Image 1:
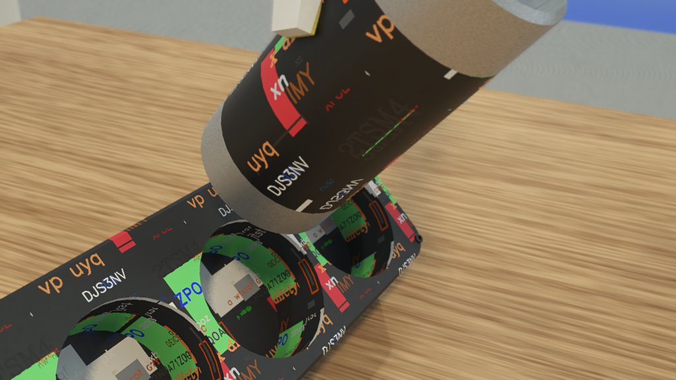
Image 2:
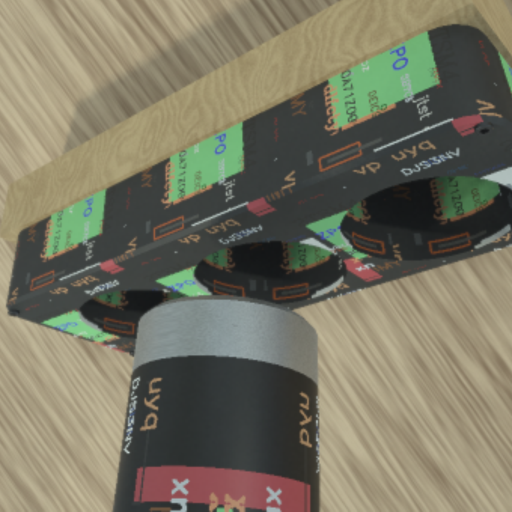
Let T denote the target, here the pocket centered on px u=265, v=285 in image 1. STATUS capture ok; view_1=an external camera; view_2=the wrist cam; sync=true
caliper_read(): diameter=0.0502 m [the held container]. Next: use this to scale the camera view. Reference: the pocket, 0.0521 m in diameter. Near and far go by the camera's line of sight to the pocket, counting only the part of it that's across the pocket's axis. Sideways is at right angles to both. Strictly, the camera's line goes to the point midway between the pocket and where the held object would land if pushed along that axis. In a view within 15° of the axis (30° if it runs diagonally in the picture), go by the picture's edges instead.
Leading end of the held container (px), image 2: (227, 327)
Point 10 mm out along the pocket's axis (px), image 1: (281, 274)
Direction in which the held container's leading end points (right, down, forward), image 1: [-0.56, 0.49, 0.67]

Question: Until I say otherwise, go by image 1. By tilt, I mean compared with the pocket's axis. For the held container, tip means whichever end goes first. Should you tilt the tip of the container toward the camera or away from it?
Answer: toward
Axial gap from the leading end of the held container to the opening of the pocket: 27.8 mm
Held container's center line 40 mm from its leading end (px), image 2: (218, 483)
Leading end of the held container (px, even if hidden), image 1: (267, 169)
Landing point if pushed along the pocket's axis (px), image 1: (223, 207)
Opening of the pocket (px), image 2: (269, 275)

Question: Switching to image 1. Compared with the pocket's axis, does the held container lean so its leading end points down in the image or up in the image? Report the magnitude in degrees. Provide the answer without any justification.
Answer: Down, 3.0 degrees

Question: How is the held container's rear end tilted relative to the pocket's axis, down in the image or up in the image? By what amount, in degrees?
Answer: Up, 3.0 degrees
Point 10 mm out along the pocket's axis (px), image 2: (271, 304)
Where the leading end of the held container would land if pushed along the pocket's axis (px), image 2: (226, 238)
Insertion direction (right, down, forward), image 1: [-0.62, 0.47, 0.63]
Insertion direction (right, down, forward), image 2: [0.00, -0.82, 0.57]
